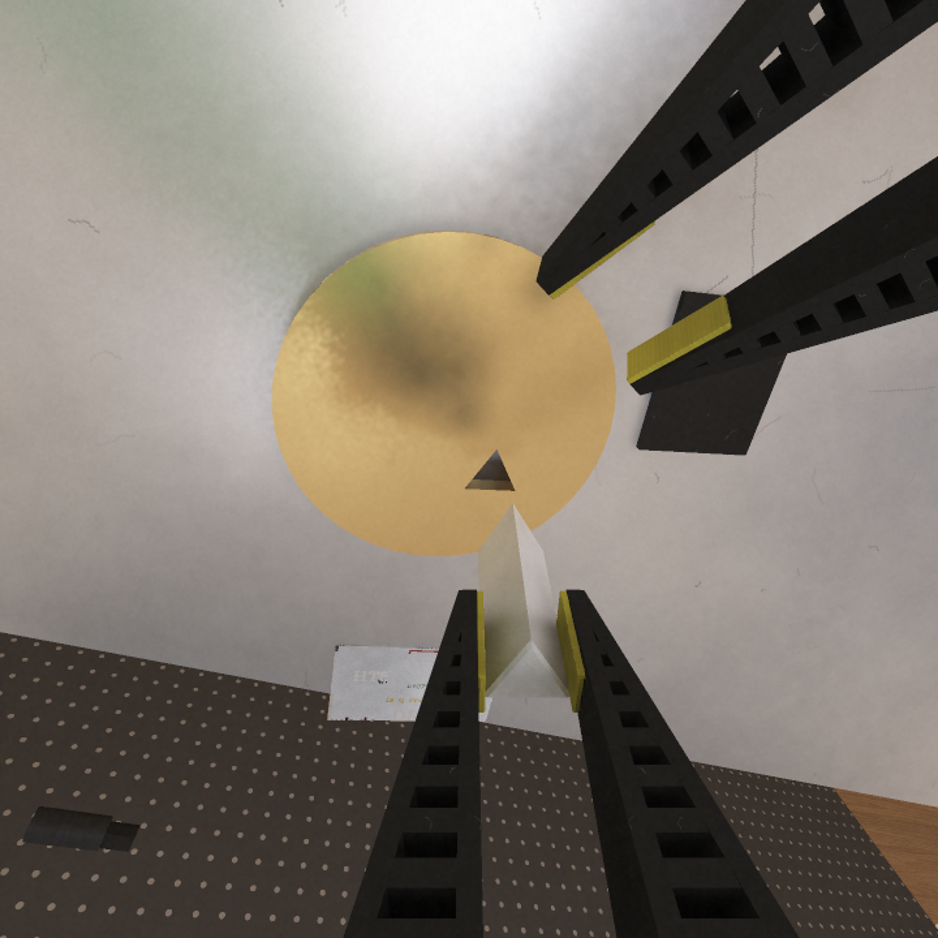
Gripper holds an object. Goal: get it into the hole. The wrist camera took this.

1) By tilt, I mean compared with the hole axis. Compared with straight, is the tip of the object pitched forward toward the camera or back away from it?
The tip is pitched back away from the camera.
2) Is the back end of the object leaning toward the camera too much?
Yes
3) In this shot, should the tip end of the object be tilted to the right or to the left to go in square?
It should be tilted to the left.
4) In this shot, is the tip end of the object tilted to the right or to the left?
It's tilted to the right.
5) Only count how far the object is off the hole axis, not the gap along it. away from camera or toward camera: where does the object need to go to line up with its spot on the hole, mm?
away from camera, 5.9 mm
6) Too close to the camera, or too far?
Too close.
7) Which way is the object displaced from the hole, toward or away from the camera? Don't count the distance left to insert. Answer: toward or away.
toward
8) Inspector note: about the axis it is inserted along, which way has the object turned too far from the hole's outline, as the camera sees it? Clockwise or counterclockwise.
counterclockwise
